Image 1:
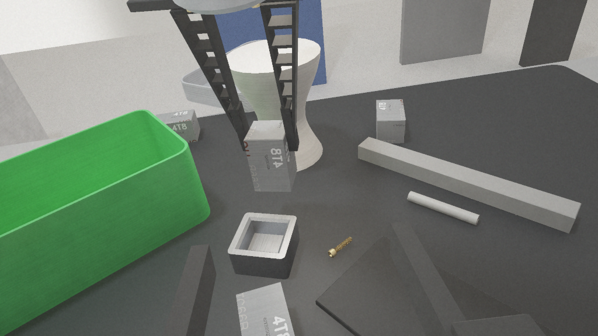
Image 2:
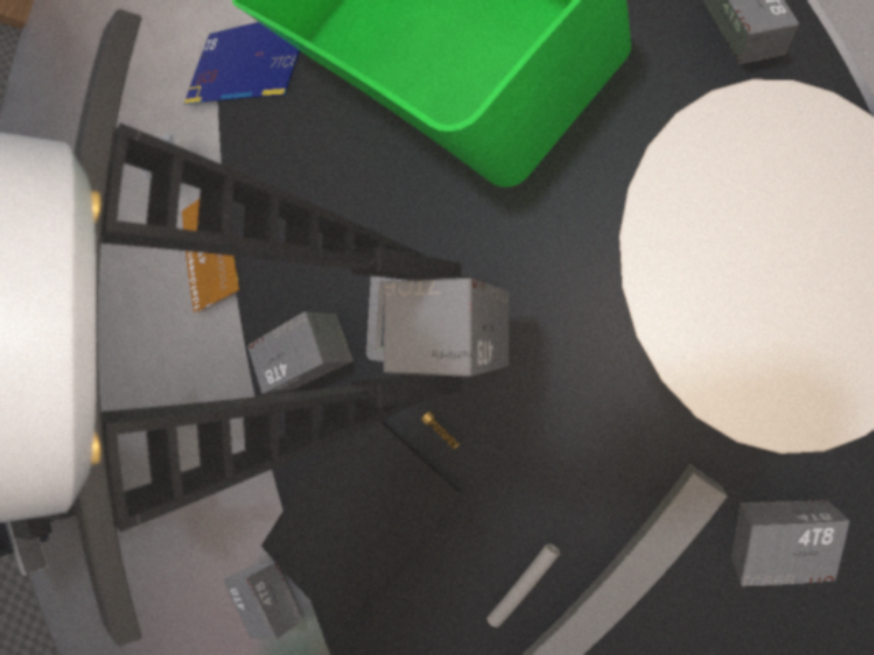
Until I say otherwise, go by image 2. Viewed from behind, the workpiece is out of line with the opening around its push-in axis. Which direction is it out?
Counterclockwise
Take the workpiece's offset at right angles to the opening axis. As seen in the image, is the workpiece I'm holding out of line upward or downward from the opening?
downward
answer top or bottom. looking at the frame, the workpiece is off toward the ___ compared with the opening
bottom
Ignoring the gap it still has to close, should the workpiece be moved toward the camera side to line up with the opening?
No
